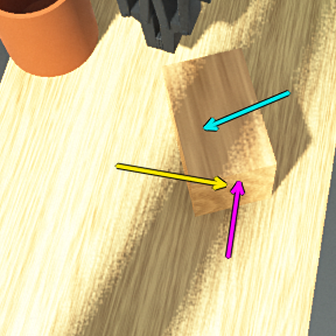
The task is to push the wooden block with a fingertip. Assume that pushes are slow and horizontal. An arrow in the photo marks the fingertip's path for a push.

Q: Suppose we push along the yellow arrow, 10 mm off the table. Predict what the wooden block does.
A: It slides, and turns counterclockwise by about 45° (seen from above).

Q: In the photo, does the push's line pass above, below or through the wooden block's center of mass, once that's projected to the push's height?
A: Below it

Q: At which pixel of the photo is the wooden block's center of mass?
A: (217, 134)

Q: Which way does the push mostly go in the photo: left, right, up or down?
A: right

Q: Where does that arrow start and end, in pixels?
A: From (117, 166) to (224, 184)
